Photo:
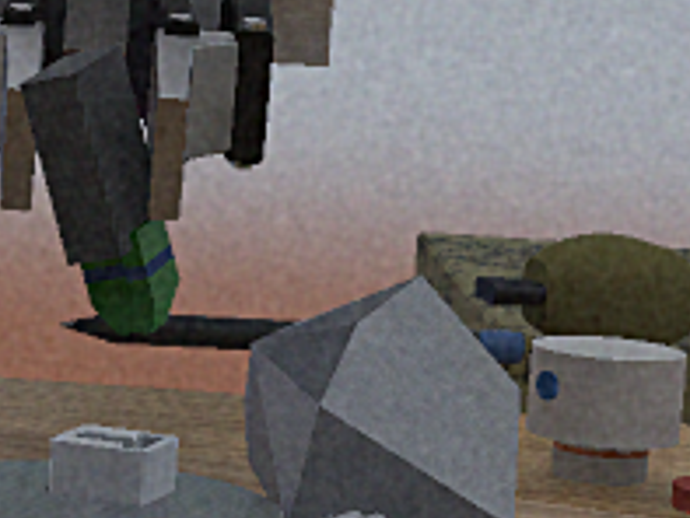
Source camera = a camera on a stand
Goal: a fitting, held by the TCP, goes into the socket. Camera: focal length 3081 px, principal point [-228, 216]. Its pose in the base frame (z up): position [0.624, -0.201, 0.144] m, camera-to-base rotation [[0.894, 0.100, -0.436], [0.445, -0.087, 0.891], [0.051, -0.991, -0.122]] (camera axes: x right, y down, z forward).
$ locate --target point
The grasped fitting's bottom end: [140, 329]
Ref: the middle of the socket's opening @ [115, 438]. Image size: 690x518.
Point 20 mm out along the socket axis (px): [122, 335]
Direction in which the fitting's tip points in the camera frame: [0.27, 0.95, 0.16]
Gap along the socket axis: 21.0 mm
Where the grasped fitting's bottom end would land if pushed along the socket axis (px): [133, 436]
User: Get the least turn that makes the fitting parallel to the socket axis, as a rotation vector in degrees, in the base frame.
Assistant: [-10, 16, 0]
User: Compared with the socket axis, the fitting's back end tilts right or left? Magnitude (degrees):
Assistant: Left, 18°
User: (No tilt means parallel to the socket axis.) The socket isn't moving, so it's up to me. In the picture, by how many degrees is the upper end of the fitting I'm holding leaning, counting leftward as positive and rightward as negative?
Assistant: 18°
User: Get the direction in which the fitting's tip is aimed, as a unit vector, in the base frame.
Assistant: [0.27, 0.18, -0.95]
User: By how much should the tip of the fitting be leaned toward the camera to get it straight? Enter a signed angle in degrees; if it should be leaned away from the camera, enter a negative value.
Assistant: 5°
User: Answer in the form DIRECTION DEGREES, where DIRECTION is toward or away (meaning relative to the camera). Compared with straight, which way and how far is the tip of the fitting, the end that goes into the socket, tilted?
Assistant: away 5
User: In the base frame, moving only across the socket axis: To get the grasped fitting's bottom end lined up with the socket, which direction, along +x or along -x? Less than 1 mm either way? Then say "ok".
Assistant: -x
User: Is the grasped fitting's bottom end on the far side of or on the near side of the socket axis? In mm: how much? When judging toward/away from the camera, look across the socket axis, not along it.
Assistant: Unclear from this view: somewhere between 0.0 mm and 15.0 mm to the far side. I'd look again from closer, or from another side.
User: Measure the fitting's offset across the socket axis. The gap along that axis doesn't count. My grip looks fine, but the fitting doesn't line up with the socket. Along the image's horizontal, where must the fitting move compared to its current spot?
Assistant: To the left of it.
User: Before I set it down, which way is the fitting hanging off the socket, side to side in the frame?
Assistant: Right
